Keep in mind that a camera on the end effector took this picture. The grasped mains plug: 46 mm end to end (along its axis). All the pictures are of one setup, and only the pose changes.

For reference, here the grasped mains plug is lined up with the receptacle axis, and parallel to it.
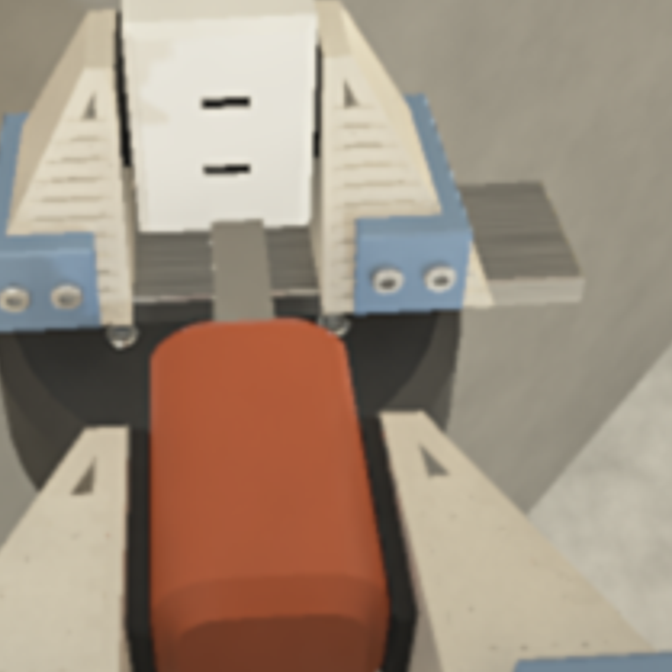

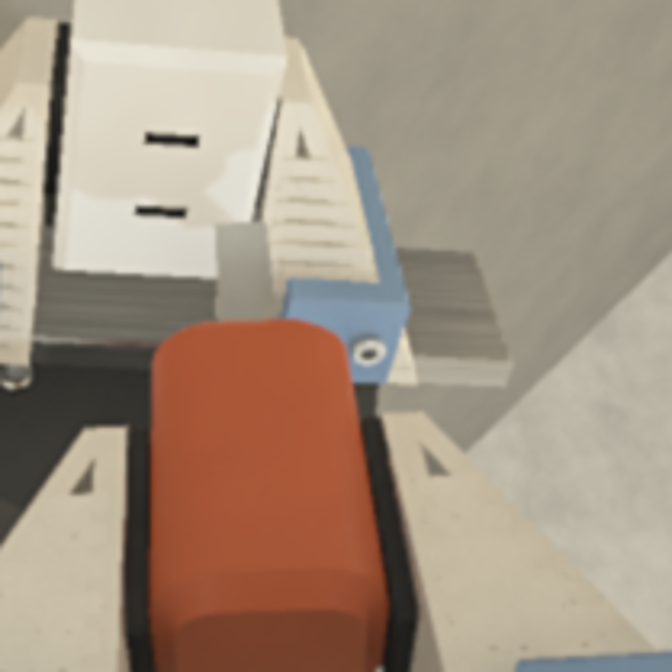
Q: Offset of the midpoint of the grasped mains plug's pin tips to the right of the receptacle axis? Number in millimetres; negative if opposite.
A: 8.7
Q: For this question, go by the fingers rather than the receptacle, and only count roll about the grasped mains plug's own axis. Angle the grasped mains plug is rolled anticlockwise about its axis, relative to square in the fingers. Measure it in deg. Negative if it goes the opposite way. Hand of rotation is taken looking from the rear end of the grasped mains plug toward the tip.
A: 0.0
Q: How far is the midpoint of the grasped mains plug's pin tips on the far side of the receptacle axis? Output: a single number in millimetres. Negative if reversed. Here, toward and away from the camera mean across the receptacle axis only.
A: 7.0
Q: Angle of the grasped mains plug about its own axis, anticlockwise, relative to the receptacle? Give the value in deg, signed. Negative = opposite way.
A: 9.1
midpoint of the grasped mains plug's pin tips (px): [241, 260]
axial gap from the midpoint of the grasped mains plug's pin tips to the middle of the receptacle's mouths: 8.1 mm

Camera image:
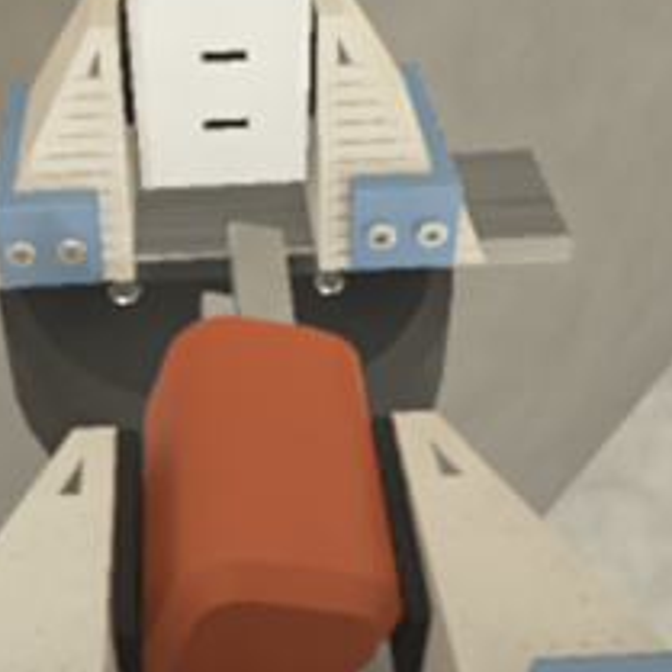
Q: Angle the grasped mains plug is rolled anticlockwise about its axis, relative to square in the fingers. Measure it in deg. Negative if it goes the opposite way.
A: -17.3
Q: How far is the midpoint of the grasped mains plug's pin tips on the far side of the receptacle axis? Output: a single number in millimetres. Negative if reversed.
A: 2.7
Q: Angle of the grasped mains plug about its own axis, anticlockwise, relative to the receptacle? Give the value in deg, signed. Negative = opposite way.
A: -17.3
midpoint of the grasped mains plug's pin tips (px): [240, 263]
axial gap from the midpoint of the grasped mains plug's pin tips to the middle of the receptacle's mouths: 30.1 mm

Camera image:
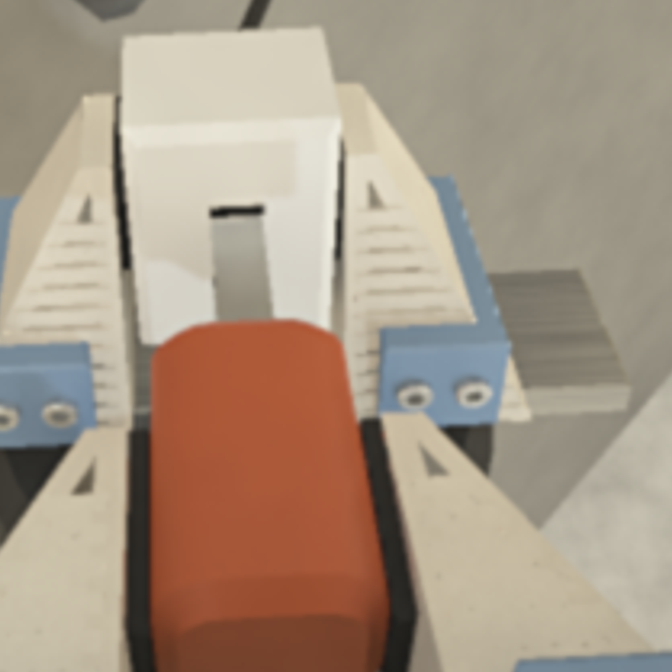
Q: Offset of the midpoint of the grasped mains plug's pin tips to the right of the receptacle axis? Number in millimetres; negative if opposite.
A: -0.2
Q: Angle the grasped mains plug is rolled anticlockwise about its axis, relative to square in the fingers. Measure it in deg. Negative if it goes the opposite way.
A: 0.0
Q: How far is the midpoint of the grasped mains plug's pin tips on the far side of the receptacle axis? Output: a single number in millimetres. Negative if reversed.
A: -0.1
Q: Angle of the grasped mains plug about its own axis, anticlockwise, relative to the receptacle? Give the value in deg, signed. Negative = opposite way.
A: 0.0
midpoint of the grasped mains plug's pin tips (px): [236, 257]
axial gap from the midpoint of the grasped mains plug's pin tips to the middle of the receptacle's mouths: 1.8 mm

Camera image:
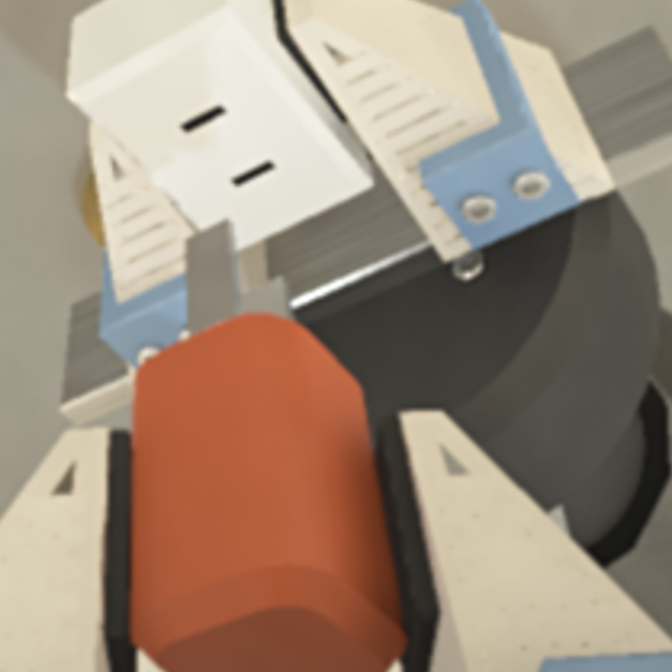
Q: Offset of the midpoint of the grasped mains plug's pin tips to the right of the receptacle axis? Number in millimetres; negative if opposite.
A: -0.2
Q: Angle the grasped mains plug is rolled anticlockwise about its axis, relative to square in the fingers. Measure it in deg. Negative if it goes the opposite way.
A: 31.8
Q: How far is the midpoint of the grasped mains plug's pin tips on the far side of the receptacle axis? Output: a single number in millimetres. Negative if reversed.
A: 0.1
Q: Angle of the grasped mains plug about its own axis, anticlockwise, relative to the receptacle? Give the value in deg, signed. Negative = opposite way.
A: 0.0
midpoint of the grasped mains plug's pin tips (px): [237, 258]
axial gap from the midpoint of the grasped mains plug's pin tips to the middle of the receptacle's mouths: 19.5 mm

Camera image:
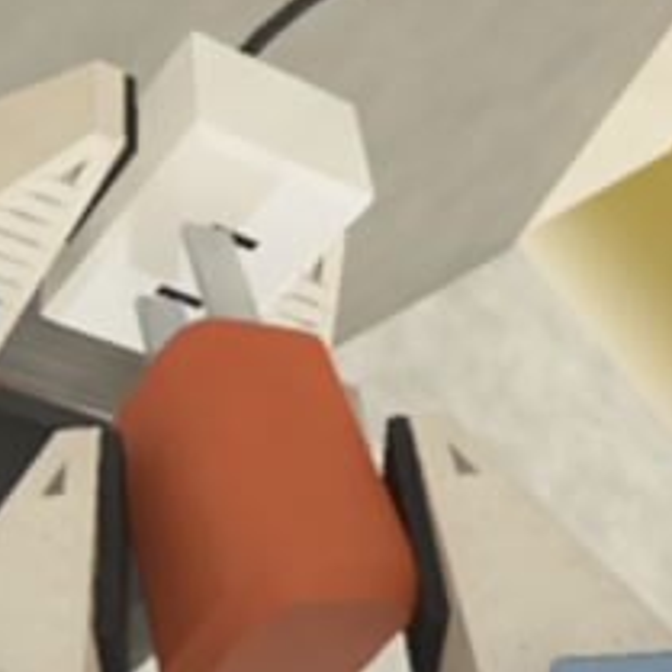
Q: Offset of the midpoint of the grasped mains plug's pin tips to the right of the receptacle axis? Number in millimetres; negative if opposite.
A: -3.2
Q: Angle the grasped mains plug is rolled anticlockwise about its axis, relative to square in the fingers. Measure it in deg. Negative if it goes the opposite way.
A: -29.8
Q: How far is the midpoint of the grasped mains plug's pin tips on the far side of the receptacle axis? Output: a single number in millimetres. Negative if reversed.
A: -3.3
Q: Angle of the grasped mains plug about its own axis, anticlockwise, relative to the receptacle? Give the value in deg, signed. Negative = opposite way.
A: 3.7
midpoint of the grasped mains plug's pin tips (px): [180, 264]
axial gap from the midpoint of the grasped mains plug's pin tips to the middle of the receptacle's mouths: 2.0 mm

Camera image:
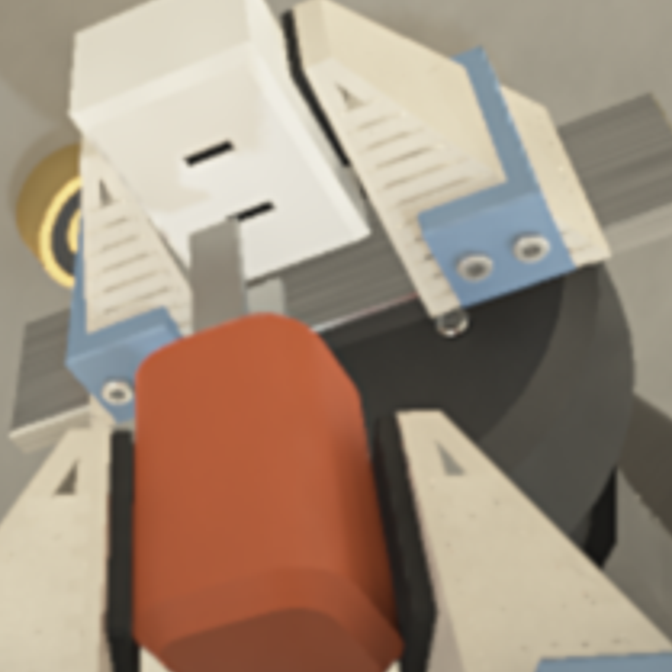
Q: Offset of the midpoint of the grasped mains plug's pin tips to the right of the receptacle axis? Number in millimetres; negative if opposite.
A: 0.0
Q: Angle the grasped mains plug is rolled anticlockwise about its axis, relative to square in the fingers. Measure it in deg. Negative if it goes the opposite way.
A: 25.0
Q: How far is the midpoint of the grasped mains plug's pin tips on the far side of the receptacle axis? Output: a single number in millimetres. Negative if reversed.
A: 0.0
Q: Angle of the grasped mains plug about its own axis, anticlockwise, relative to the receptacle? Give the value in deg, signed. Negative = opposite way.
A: 0.0
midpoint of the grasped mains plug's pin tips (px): [236, 257]
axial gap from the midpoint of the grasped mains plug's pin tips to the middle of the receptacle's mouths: 12.4 mm

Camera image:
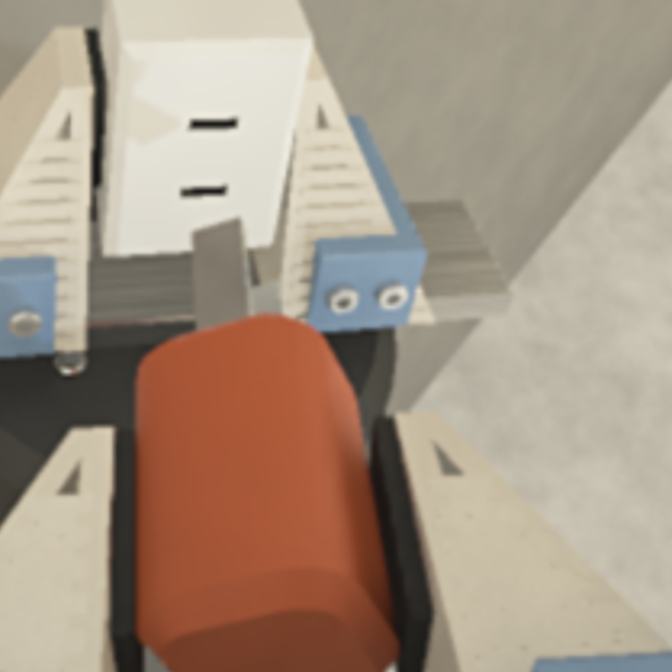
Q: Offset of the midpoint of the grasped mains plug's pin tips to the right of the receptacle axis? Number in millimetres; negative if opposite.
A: 0.4
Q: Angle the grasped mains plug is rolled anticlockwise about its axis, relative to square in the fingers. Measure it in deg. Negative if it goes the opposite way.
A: 20.5
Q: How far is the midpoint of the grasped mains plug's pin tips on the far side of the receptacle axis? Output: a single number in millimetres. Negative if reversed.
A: -1.6
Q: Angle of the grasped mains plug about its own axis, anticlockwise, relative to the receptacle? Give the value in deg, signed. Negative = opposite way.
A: 28.3
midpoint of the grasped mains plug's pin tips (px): [236, 257]
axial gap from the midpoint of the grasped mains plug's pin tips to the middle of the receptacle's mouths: 19.0 mm
